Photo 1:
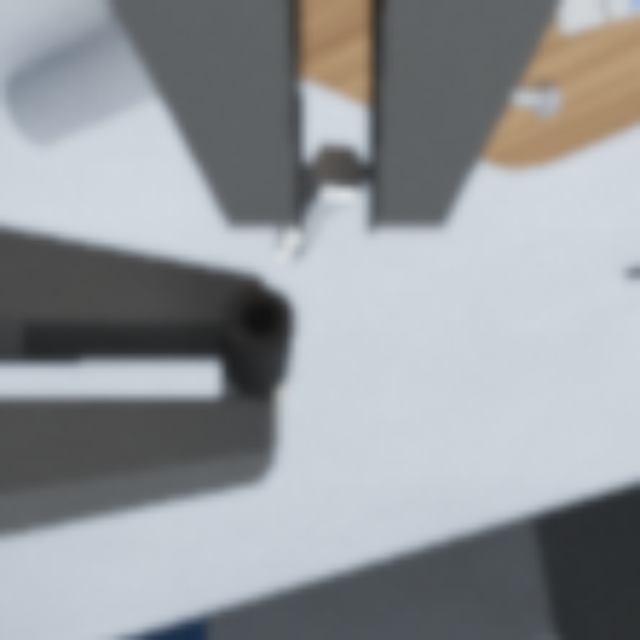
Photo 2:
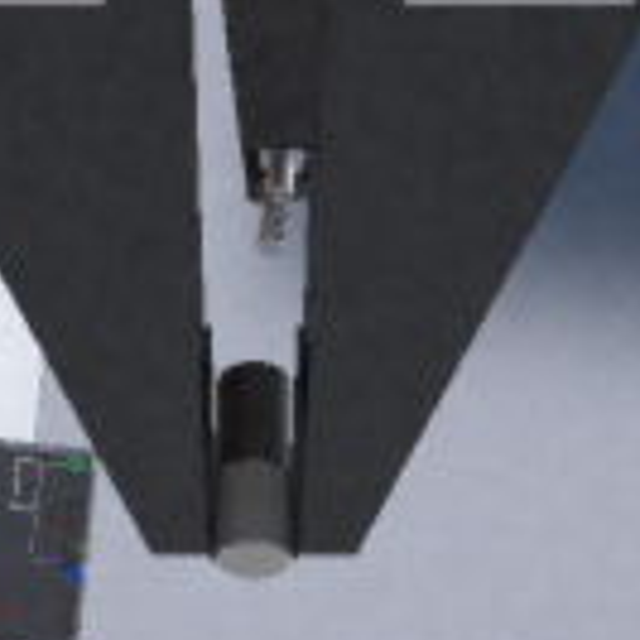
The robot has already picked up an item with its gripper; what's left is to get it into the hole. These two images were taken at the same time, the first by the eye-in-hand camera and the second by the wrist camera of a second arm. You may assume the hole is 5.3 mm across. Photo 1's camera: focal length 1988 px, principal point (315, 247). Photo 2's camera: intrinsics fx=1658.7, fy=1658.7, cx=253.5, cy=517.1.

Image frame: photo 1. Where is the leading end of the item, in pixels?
(289, 248)
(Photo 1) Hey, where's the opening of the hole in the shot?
(259, 318)
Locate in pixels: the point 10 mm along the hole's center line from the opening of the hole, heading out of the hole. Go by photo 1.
(263, 283)
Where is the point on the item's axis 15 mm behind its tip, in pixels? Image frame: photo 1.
(320, 198)
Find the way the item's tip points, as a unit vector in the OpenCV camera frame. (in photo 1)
[-0.24, 0.36, 0.90]
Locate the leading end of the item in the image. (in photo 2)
(270, 248)
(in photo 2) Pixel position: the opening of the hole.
(253, 381)
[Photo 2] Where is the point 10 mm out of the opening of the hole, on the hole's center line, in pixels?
(253, 320)
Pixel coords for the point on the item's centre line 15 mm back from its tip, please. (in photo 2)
(279, 180)
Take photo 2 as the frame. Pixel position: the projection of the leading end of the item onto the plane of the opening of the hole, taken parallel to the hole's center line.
(271, 391)
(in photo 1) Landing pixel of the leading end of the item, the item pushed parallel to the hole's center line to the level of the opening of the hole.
(278, 334)
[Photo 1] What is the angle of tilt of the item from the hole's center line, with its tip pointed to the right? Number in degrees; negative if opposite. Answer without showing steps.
-11
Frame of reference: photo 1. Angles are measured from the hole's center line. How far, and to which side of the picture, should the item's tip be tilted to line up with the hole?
11° to the right
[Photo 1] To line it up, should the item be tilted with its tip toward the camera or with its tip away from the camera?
Tilt it 4° with its tip toward the camera.
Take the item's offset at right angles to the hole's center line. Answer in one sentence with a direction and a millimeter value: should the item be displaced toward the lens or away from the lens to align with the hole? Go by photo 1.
It should be displaced 2.1 mm away from the lens.
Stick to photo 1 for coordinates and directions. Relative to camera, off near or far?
Near
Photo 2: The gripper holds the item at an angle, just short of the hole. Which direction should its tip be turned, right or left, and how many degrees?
Right, 5 degrees
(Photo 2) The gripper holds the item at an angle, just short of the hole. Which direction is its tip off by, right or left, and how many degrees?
Left, 5 degrees
